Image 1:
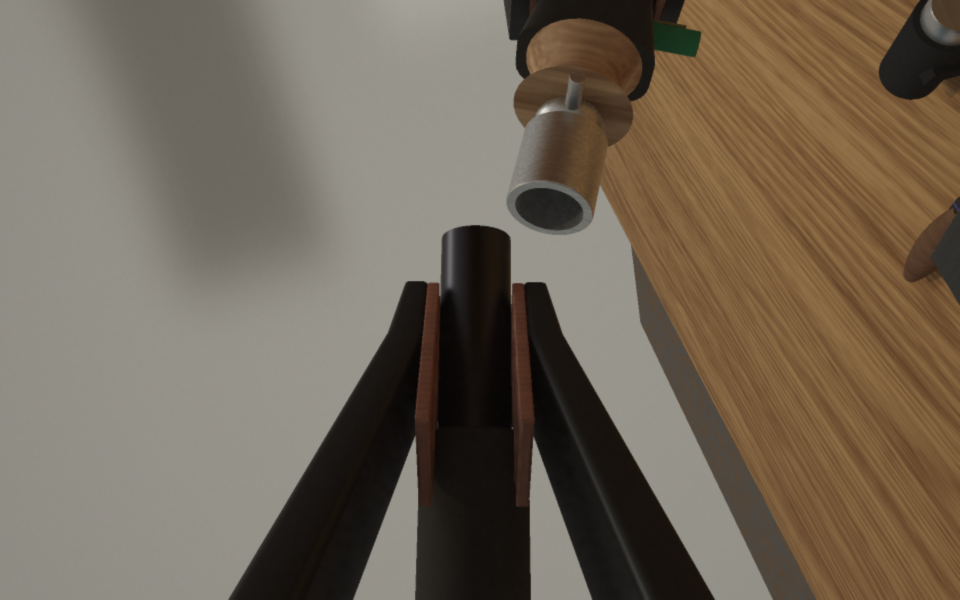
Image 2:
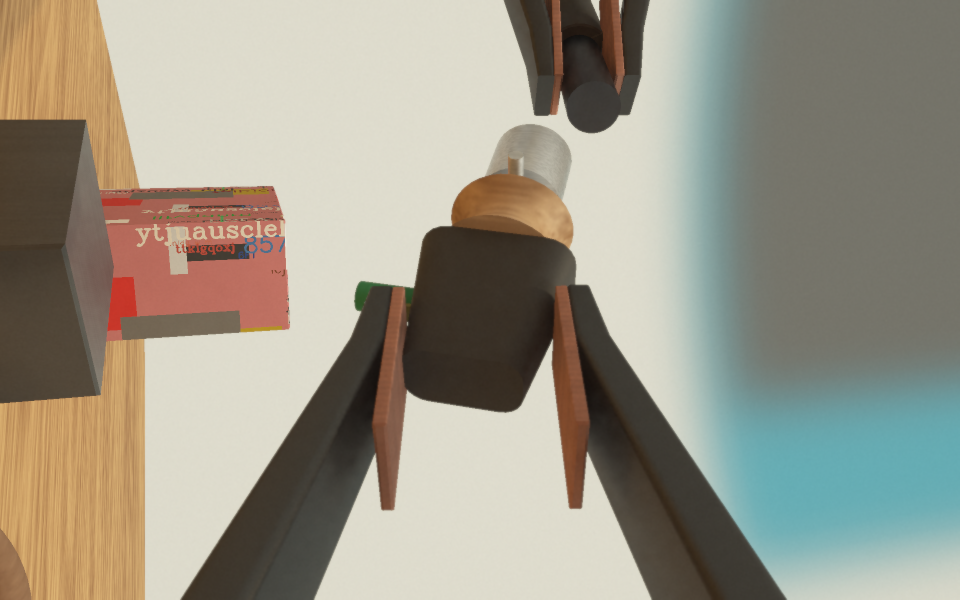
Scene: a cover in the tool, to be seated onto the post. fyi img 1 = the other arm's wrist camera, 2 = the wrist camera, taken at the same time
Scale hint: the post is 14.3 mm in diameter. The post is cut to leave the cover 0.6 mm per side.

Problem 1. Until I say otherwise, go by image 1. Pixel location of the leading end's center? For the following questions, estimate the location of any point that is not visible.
(549, 209)

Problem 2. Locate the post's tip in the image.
(476, 239)

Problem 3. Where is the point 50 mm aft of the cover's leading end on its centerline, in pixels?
(586, 50)

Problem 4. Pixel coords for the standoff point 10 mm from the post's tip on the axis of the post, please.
(476, 196)

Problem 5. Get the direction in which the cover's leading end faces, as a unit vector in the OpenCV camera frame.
[-0.23, 0.85, -0.48]

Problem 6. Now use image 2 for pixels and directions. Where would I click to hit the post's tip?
(593, 107)

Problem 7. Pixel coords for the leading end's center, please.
(533, 157)

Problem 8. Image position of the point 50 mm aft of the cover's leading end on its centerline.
(493, 283)

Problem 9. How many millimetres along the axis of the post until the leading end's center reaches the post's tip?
11 mm

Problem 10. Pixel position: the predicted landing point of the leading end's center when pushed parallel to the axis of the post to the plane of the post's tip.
(531, 139)

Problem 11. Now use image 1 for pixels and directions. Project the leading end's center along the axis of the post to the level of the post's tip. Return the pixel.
(550, 257)

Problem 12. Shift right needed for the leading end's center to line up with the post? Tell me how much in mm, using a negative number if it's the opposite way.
-16

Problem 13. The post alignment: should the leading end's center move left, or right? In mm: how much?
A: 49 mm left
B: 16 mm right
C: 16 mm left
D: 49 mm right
C

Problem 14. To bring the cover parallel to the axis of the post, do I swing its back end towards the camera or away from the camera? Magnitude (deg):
towards, 10°

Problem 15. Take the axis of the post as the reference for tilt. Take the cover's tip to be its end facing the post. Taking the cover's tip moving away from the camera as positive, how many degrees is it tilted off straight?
-10°

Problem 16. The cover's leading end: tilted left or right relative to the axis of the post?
left

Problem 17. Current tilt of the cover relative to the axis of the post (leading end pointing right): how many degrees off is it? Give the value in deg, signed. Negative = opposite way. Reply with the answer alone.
-12

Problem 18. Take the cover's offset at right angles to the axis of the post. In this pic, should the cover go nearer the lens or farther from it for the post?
Nearer

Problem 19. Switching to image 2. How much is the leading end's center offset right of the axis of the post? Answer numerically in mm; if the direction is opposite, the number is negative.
-18
